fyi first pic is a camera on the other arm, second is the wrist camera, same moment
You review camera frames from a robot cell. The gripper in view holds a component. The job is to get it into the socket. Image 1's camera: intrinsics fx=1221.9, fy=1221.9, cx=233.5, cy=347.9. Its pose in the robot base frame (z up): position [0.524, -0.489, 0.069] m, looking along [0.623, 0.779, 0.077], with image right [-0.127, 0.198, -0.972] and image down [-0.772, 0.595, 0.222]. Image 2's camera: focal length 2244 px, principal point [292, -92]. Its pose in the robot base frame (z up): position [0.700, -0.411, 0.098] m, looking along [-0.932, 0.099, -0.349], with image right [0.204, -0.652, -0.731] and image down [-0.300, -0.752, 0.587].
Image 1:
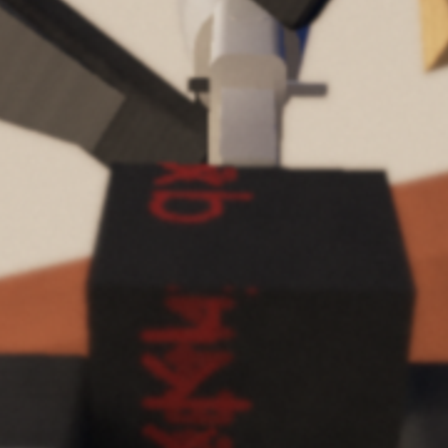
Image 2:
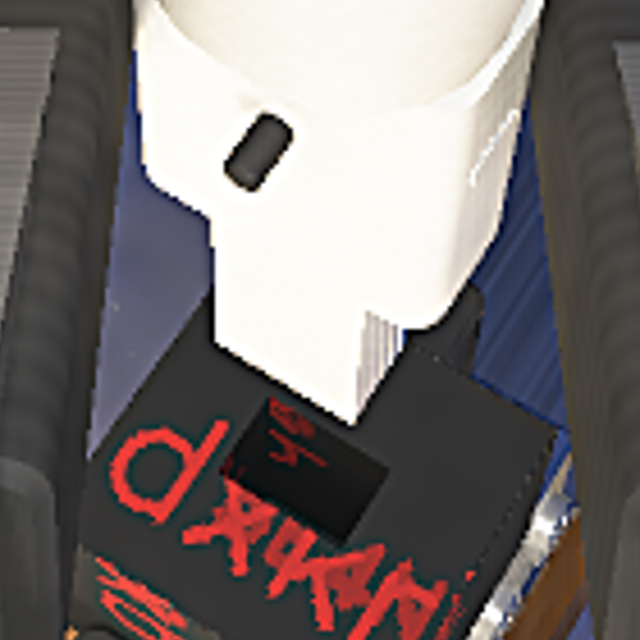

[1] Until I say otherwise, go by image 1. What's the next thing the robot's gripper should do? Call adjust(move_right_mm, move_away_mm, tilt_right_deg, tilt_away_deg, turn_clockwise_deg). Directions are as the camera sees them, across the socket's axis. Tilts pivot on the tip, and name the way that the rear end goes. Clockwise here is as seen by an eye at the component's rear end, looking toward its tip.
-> adjust(0.0, 0.0, 0, 0, 0)
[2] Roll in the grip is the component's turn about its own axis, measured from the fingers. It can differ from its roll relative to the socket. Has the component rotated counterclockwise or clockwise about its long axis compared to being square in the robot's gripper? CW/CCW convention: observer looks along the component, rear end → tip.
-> clockwise
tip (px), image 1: [246, 196]
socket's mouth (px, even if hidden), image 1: [247, 293]
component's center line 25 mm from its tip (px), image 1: [246, 89]
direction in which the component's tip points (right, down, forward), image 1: [-0.01, 0.54, -0.84]
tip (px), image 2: [310, 343]
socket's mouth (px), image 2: [304, 471]
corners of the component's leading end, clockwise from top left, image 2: [271, 264], [406, 343], [351, 426], [215, 344]
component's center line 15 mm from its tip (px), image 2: [320, 192]
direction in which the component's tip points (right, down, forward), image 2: [-0.02, 0.57, 0.82]
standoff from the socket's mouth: 16.2 mm
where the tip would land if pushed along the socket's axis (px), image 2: [304, 470]
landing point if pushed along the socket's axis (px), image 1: [248, 293]
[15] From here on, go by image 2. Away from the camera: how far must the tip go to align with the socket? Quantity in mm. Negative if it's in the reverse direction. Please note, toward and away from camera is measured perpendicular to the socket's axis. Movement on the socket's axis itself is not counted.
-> 0.0
